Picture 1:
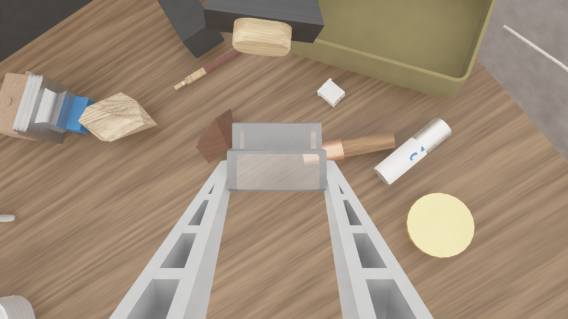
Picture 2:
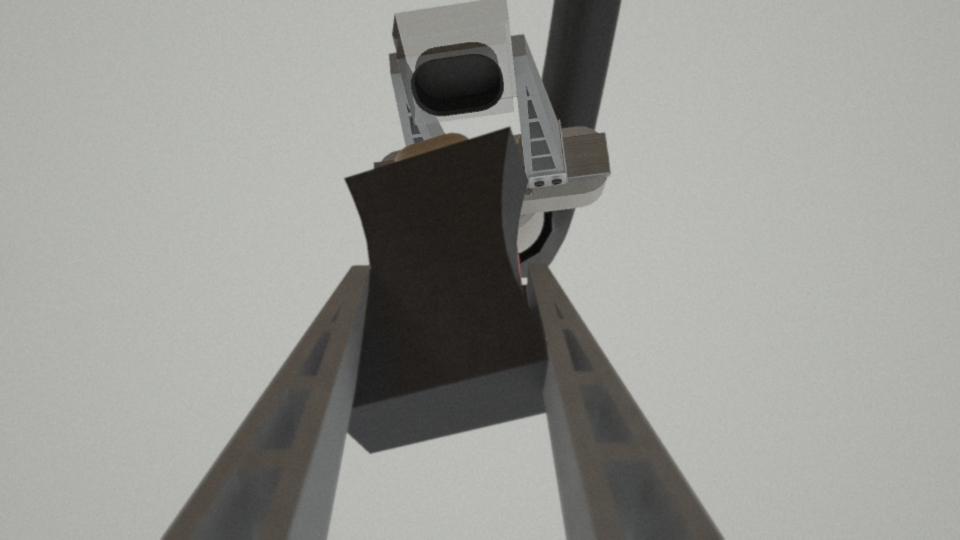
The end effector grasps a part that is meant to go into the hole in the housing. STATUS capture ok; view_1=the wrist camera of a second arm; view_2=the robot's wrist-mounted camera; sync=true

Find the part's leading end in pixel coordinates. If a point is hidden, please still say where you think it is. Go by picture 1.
(261, 48)

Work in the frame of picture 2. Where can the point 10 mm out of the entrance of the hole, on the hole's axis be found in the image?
(457, 106)

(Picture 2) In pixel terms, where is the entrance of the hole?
(457, 86)

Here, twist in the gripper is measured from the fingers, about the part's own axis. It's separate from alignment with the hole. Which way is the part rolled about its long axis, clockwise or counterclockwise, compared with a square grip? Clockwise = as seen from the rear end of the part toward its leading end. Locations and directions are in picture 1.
Counterclockwise

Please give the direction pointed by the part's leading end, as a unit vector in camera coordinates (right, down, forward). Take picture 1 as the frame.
[-0.07, 1.00, -0.06]

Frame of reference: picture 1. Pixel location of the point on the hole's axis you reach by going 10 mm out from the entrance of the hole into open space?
(277, 101)

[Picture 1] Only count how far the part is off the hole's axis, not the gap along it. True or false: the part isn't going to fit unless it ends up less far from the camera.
False

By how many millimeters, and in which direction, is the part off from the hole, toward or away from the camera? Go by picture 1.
1 mm toward the camera

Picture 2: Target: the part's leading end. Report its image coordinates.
(436, 158)

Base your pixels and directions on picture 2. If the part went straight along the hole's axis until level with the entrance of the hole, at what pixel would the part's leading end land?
(437, 94)

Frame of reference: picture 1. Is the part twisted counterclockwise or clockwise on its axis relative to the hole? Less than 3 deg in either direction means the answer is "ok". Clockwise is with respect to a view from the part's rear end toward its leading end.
Counterclockwise

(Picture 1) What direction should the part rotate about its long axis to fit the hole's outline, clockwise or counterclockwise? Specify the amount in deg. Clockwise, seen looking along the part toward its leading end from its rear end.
9 deg clockwise

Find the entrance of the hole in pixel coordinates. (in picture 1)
(277, 127)

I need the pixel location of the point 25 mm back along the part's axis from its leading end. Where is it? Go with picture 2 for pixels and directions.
(441, 225)

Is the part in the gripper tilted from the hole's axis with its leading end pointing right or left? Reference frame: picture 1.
Left

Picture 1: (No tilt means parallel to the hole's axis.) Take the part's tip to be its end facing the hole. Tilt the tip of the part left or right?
Right

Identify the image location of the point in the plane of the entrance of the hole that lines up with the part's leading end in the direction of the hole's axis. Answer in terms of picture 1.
(261, 126)

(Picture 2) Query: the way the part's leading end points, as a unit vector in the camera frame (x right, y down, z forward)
[-0.10, -0.75, 0.65]

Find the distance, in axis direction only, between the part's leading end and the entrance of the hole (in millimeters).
30

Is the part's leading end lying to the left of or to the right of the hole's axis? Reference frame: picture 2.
Left

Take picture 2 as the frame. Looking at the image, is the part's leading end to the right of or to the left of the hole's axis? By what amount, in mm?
6 mm left

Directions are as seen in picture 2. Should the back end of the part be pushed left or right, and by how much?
Left, 4°

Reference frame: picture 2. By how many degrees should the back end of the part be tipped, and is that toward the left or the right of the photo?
4°, toward the left.
